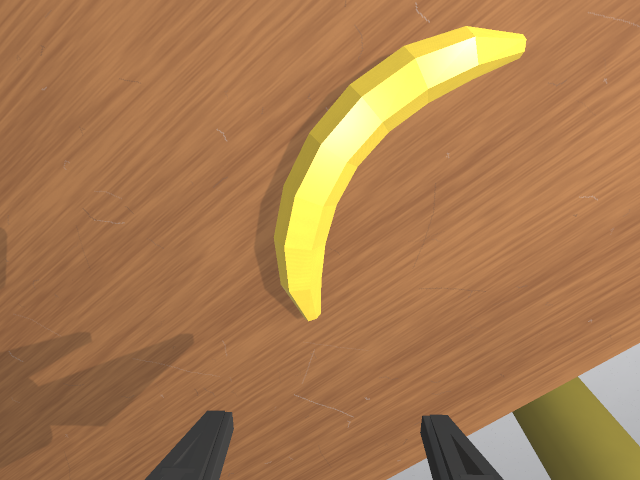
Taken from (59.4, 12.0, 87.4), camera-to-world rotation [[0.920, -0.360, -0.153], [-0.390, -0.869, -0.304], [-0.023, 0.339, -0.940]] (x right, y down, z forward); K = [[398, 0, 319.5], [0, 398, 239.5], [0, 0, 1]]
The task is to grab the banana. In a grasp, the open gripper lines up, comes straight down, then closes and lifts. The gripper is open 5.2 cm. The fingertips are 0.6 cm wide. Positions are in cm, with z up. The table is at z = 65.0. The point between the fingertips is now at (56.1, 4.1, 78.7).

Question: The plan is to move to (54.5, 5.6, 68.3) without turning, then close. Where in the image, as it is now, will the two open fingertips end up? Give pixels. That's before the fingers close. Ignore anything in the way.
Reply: (240, 255) and (340, 256)

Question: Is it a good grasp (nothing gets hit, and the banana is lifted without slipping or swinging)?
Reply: No

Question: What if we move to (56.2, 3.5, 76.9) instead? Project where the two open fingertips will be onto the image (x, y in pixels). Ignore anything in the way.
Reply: (259, 390) and (418, 392)

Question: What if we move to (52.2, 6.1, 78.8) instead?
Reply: (75, 413) and (263, 416)
